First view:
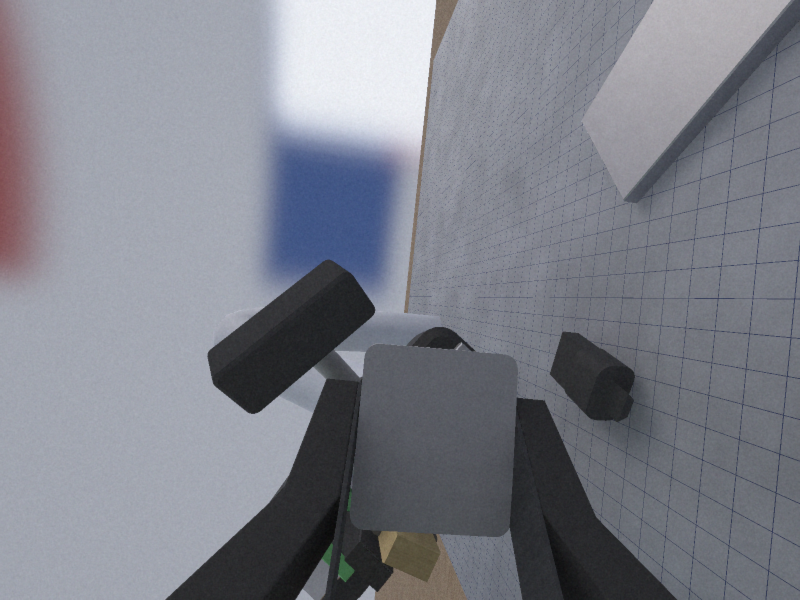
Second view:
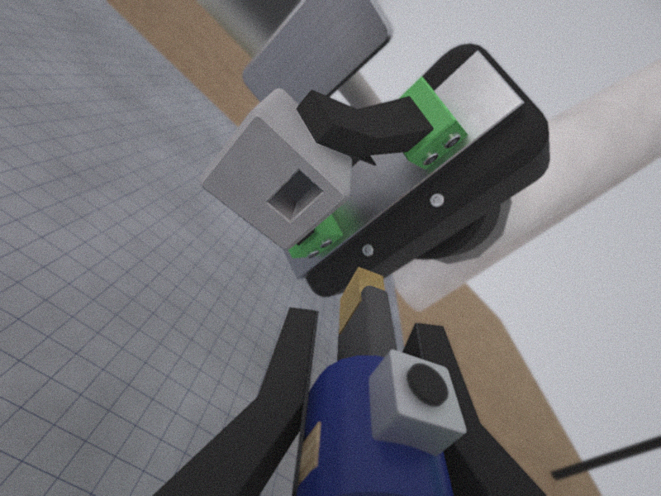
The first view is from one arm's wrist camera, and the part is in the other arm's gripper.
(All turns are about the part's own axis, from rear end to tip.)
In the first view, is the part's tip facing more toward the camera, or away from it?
Toward

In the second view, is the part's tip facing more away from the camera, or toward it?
Away

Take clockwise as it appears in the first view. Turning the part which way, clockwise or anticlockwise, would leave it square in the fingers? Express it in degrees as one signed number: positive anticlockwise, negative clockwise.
-16

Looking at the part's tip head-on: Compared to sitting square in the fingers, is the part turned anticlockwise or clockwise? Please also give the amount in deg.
Anticlockwise, 16 degrees

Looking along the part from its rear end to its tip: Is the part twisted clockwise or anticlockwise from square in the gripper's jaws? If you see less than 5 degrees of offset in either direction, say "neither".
Clockwise
